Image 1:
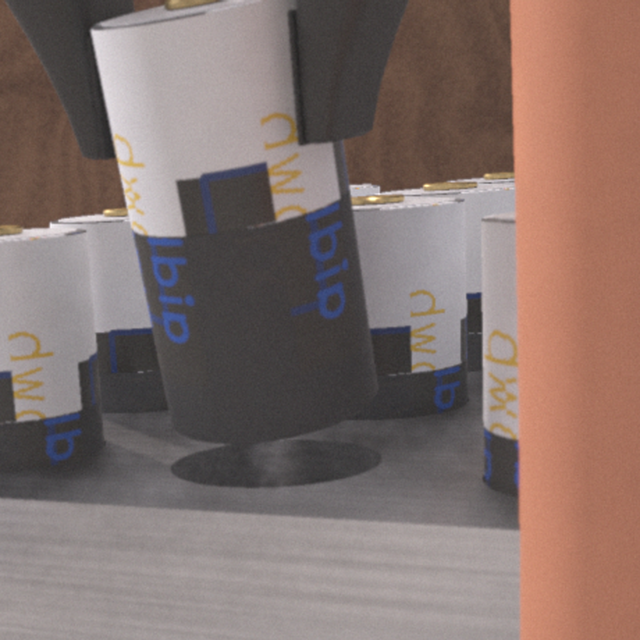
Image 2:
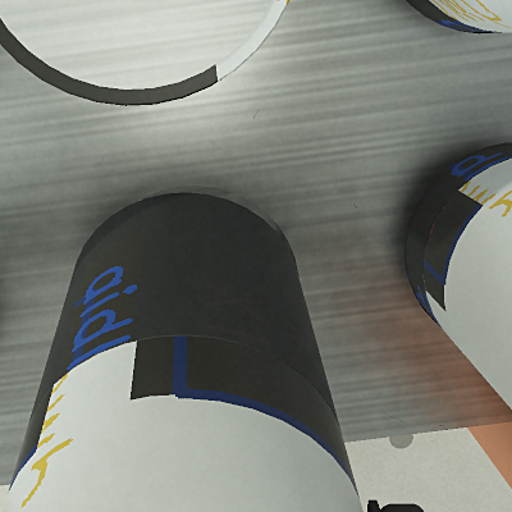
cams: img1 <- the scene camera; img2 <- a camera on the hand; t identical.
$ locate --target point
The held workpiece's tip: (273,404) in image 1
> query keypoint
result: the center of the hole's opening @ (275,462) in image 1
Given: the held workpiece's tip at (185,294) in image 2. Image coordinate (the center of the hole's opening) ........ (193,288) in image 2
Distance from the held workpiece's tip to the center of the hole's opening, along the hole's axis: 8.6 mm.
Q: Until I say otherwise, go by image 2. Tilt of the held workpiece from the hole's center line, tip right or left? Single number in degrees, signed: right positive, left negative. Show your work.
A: Tip at (185,294)
30 mm back along its center line: (183,454)
If it were straight, that would be at (187,406)
The difference has a component of 5.6 px left
At about 9.63 px/mm, that's 5.6 / 9.63 = 0.6 mm
Its rear end leans asin(0.6 / 30) = 1° that way, so its tip points right
Answer: 1

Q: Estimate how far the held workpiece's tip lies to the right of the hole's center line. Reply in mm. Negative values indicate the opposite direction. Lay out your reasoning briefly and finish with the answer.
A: Tip at (185,294), hole at (193,288)
Gap along the axis ≈ 8.6 mm
Pushed straight in, it lands at (185,273)
Its miss has a component of 8.0 px left
Scale that way ≈ 6.32 px/mm
Offset = 8.0 / 6.32 = 1.3 mm
Answer: -1.3

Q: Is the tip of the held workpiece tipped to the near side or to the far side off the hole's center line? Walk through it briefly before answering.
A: Tip at (185,294)
30 mm back along its center line: (183,454)
If it were straight, that would be at (187,406)
The difference has a component of 51.3 px to the far side
At about 8.82 px/mm, that's 51.3 / 8.82 = 5.8 mm
Its rear end leans asin(5.8 / 30) = 11° that way, so its tip points to the near side
Answer: Near side

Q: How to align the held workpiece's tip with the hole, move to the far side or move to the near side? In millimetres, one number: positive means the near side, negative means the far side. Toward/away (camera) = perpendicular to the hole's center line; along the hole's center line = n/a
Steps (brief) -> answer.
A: Image 2: tip at (185,294), hole at (193,288)
Image 1: tip at (273,404), hole at (275,462)
Let g be the gap along the axis, d the offset away from image 2's camera, and s the offset to the right in image 2
s ≈ -1.3 mm
In image 2 it looks 0.8 mm out along the axis: 0.37 g + 0.93 d + 0.01 s = 0.8
In image 1 it looks 9.1 mm out along the axis: 0.98 g - 0.19 d - 0.11 s = 9.1
Solving: g = 8.6 mm, d = -2.6 mm
Answer: -2.6
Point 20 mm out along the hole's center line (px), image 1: (269,335)
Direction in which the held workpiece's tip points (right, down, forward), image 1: [0.19, 0.90, 0.39]
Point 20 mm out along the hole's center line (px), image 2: (196,346)
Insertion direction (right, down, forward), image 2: [0.00, -0.17, 0.99]
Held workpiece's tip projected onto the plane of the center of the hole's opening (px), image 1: (276,458)
